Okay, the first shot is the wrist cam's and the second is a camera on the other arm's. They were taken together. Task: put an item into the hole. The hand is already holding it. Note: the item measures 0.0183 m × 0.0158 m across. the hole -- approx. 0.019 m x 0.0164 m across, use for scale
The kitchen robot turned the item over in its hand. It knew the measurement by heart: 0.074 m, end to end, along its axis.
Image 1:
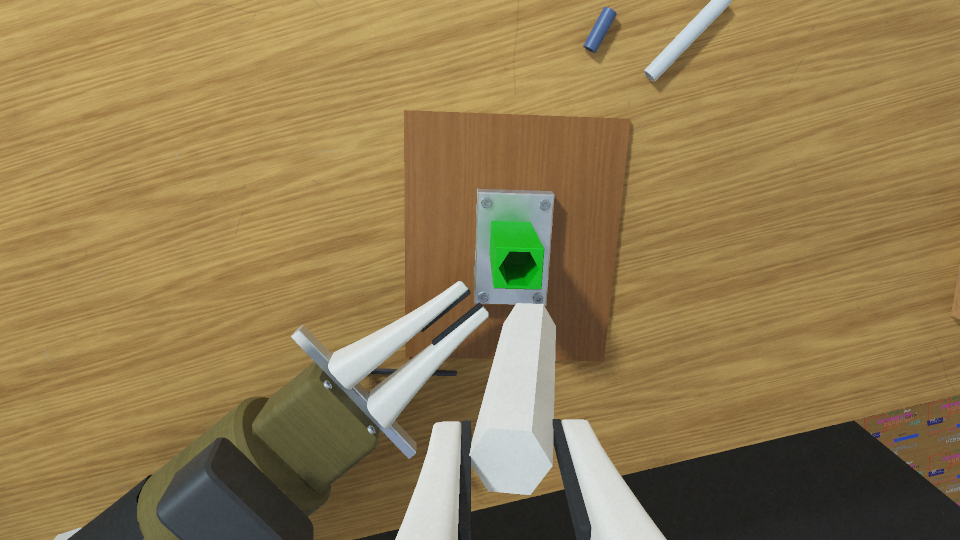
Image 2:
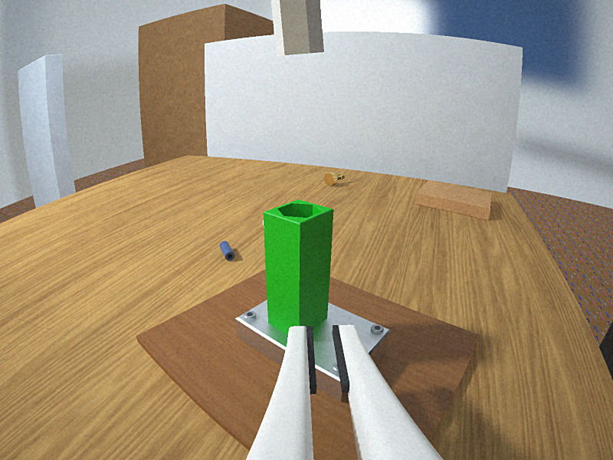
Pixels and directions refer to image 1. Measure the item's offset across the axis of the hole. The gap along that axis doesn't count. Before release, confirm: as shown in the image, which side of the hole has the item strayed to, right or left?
Left

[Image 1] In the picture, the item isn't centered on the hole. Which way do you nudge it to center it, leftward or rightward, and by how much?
Rightward, 1.9 mm

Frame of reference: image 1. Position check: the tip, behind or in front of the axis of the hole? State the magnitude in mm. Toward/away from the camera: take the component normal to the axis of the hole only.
0.3 mm behind
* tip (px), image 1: [529, 324]
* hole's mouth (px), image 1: [518, 268]
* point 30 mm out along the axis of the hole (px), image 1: [525, 290]
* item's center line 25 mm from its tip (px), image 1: [524, 357]
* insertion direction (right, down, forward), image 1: [-0.02, -0.28, 0.96]
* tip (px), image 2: [300, 53]
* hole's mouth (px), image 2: [299, 210]
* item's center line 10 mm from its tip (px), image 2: [297, 28]
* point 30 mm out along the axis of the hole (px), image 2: [299, 139]
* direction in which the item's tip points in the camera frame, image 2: [0.08, 0.86, 0.51]
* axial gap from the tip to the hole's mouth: 64.2 mm
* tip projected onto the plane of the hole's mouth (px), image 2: [298, 211]
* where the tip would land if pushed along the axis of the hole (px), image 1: [515, 270]

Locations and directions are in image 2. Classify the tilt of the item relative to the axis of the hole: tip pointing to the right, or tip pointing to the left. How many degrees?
6 degrees right

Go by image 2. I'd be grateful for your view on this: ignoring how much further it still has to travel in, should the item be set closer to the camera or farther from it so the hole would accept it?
farther

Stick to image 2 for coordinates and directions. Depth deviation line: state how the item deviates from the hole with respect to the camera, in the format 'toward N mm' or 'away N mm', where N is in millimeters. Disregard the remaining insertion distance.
toward 1.9 mm
